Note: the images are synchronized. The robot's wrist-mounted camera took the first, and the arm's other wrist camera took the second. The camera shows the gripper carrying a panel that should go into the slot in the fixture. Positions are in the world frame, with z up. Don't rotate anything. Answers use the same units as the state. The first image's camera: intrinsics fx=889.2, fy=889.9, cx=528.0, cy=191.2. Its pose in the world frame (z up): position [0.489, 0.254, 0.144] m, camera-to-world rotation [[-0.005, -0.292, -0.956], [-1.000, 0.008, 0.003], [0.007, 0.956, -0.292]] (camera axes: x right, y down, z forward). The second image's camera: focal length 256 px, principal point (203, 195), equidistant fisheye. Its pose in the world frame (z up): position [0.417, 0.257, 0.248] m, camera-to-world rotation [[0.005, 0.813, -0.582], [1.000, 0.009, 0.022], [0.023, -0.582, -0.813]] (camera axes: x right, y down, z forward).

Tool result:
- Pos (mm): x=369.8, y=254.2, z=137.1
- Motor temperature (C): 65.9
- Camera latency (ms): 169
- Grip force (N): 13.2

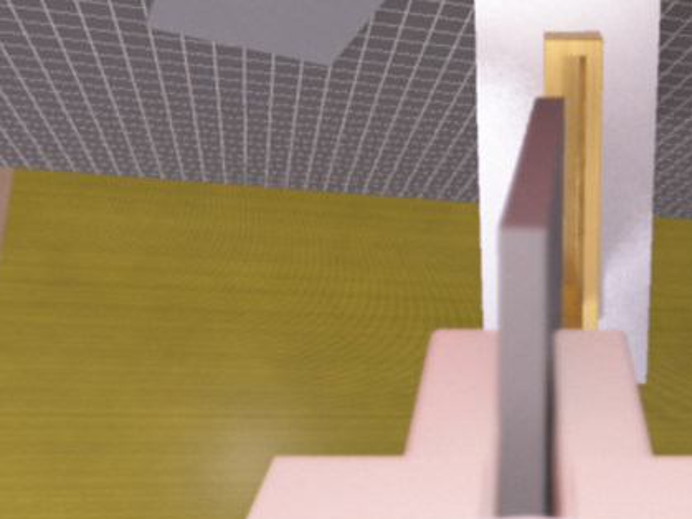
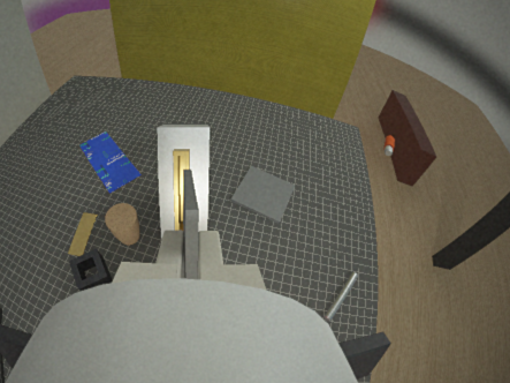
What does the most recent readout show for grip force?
13.2 N
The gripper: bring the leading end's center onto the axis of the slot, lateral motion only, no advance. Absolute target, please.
x=369.6, y=248.1, z=137.4
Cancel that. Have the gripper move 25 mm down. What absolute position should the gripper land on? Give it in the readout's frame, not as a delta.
x=369.8, y=254.2, z=112.1
